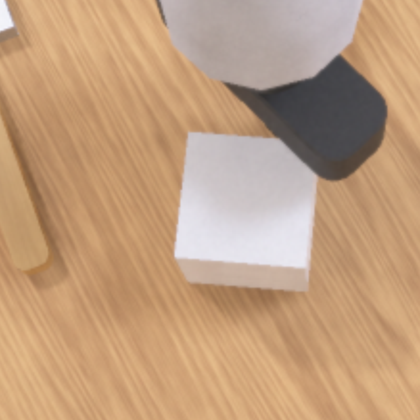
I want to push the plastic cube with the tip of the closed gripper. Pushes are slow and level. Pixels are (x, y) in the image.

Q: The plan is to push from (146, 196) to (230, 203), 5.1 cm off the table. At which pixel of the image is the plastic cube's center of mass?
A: (249, 214)

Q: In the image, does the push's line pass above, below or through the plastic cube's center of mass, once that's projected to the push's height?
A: Through it

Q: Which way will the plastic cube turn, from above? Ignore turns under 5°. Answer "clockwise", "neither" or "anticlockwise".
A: neither
